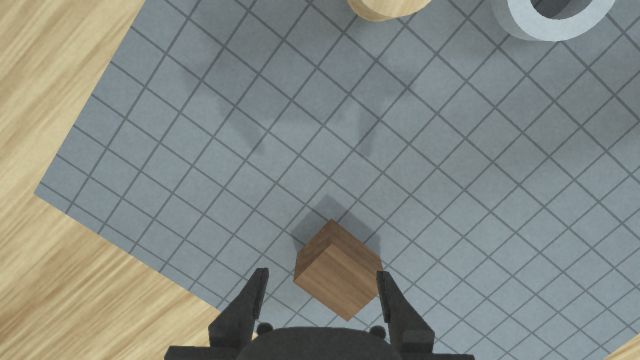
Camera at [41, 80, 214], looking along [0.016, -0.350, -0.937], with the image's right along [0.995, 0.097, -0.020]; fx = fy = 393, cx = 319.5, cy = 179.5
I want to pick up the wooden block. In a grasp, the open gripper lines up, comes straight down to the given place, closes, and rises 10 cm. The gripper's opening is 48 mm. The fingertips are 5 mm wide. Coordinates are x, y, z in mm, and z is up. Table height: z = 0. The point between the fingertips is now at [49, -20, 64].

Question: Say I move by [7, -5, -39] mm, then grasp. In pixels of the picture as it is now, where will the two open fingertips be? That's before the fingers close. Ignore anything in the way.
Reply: [290, 240] and [378, 242]

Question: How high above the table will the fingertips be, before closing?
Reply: 26 mm

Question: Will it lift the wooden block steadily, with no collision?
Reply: No.
